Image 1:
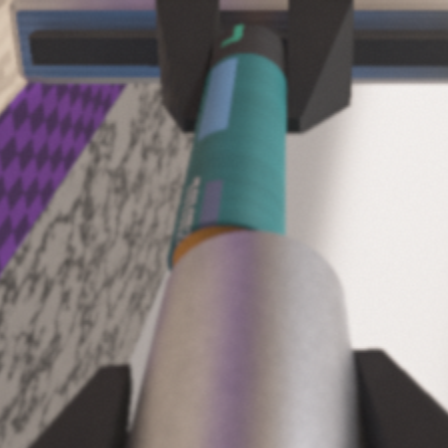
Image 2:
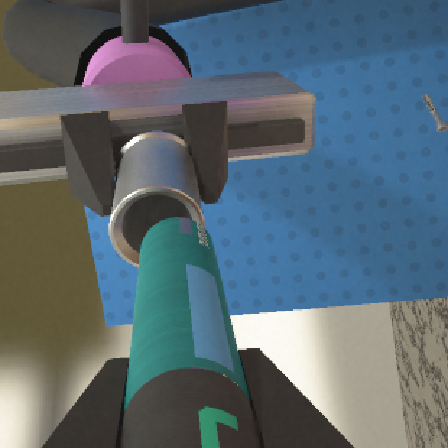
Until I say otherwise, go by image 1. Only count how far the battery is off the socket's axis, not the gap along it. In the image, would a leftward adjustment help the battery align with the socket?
No

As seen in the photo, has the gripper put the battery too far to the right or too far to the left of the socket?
It has put it too far to the left.

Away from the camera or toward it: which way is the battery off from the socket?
away

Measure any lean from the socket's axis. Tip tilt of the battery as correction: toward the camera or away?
As correction, the tip should be tilted 7.5° toward the camera.

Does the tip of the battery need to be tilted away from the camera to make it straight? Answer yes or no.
no

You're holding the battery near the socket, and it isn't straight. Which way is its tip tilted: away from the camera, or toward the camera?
away
